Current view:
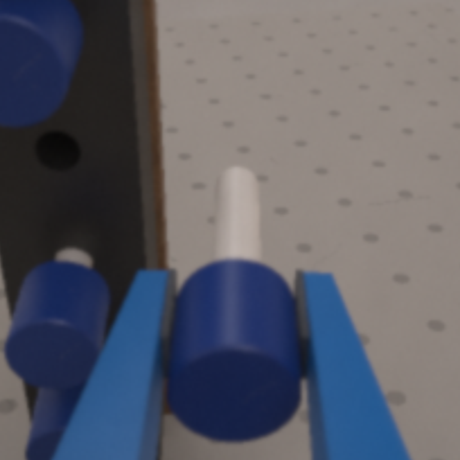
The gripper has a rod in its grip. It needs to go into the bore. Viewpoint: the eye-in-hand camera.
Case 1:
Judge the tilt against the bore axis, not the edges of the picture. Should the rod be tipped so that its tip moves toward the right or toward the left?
Its tip should move toward the left.
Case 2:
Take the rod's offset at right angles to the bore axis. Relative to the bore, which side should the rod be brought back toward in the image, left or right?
Left
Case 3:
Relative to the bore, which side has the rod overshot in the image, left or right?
Right
